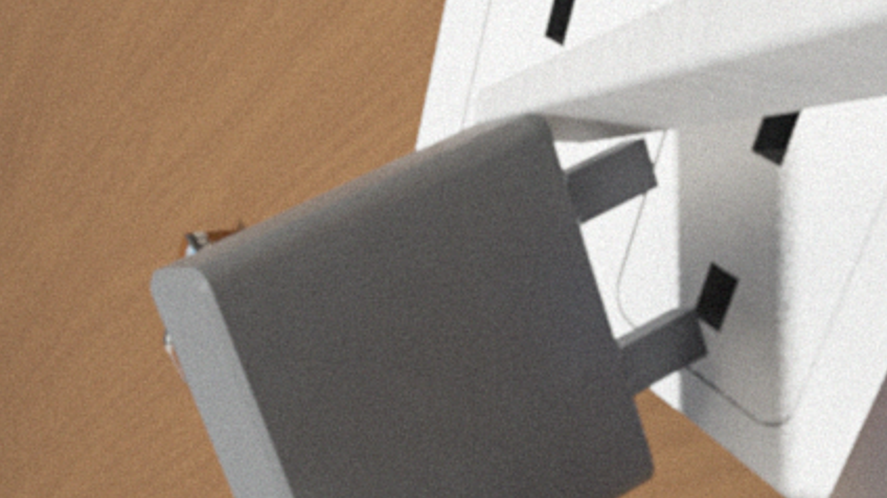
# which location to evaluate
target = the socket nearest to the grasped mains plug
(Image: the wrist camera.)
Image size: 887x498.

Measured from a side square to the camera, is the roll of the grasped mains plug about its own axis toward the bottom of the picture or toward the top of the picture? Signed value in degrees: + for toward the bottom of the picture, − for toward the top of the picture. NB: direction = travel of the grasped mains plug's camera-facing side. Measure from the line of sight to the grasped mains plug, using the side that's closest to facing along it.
17
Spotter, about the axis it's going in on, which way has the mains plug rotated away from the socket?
Counterclockwise
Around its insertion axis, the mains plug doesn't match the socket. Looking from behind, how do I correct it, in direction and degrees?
Clockwise by 28°
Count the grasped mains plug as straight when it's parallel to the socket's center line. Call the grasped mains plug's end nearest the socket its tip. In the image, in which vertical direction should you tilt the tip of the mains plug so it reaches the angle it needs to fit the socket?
Down
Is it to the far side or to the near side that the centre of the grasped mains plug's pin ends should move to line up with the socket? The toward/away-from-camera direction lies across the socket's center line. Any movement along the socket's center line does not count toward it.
Near side
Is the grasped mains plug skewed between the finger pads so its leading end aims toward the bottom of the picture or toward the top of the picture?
Up
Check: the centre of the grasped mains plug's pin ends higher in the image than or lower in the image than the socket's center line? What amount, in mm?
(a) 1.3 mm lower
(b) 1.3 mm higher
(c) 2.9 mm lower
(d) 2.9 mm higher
c
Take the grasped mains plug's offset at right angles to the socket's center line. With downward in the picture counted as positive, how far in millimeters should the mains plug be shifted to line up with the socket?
-2.9 mm
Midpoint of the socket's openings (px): [744, 216]
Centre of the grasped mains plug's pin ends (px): [668, 247]
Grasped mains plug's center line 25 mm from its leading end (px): [510, 329]
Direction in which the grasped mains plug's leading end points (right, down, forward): [0.85, -0.44, 0.29]
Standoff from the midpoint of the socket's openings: 7.3 mm
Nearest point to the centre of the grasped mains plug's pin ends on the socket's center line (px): [697, 220]
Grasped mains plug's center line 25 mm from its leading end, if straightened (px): [497, 263]
